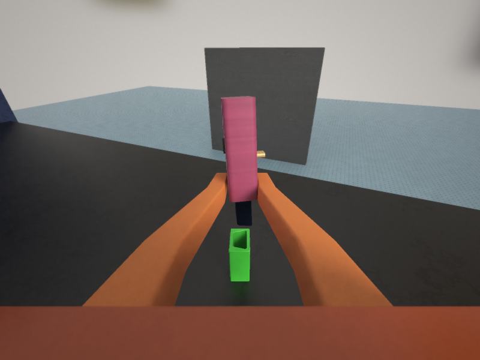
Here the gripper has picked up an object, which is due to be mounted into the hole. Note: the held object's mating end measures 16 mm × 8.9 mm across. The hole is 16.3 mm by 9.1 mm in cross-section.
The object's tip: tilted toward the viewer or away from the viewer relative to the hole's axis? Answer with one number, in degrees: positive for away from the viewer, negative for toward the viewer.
-8
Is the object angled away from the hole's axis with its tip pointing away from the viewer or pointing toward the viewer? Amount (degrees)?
Toward, 8°
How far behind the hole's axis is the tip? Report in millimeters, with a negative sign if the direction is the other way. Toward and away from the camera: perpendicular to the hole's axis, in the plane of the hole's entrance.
0.7
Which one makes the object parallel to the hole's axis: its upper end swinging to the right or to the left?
Right
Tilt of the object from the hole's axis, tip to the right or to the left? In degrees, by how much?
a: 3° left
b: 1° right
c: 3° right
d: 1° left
c
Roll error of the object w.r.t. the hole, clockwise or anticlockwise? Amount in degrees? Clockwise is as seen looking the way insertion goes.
Anticlockwise, 7°
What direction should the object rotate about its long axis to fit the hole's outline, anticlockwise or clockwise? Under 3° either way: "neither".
Clockwise
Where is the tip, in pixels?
[243, 219]
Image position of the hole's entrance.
[239, 238]
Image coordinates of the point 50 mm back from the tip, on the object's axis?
[239, 139]
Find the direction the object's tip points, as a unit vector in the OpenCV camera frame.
[0.05, 0.92, 0.38]
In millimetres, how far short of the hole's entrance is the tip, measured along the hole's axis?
15.9 mm
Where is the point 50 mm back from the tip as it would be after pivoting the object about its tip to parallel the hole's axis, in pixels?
[243, 143]
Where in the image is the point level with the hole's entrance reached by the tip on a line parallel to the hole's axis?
[243, 238]
